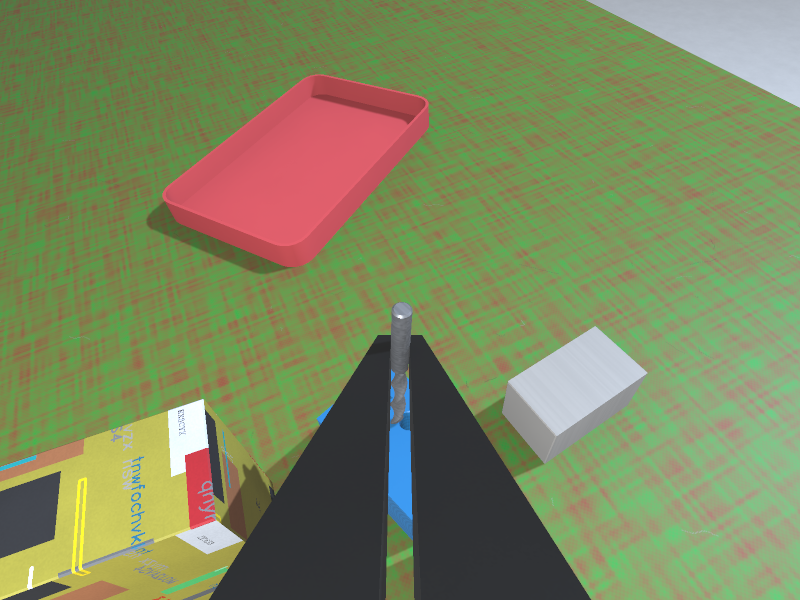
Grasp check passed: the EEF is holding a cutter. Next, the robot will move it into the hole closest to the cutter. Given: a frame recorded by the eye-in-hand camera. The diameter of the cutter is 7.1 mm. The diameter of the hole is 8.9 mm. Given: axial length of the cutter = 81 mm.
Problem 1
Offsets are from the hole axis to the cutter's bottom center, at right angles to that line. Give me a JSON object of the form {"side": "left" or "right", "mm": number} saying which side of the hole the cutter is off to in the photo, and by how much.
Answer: {"side": "left", "mm": 5.1}
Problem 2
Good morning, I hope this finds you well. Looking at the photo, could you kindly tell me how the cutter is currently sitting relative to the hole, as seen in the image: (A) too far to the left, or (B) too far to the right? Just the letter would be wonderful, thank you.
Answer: A
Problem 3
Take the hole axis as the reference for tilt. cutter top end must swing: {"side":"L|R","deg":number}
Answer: {"side":"L","deg":6}
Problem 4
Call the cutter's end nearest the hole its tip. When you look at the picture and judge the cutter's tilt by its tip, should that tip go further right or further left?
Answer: The tip should go further right.
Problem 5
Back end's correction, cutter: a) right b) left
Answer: b
